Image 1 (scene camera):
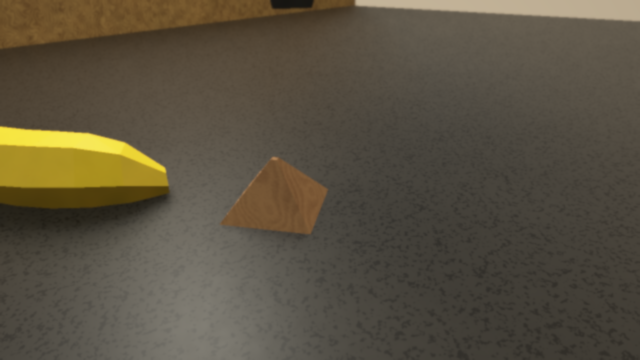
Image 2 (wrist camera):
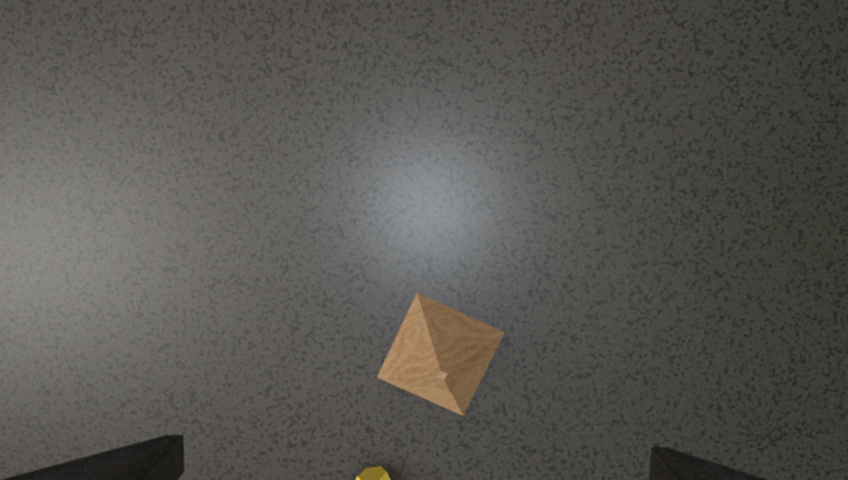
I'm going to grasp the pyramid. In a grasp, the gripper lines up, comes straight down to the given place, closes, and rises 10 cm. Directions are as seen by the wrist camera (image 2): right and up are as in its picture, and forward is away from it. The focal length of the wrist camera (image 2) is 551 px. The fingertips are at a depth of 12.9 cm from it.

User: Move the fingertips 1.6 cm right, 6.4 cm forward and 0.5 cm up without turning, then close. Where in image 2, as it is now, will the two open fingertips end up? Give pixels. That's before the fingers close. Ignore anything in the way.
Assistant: (309, 369) and (620, 377)

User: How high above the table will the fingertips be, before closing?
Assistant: 1.7 cm

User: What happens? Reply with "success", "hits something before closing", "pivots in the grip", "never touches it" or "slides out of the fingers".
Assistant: slides out of the fingers
